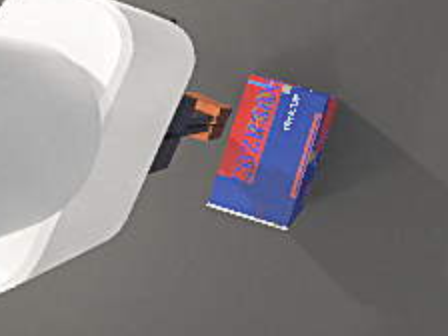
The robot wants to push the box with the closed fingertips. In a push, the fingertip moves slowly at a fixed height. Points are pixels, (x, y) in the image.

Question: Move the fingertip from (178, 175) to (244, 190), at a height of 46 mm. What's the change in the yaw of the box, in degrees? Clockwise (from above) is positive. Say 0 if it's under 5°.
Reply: -27
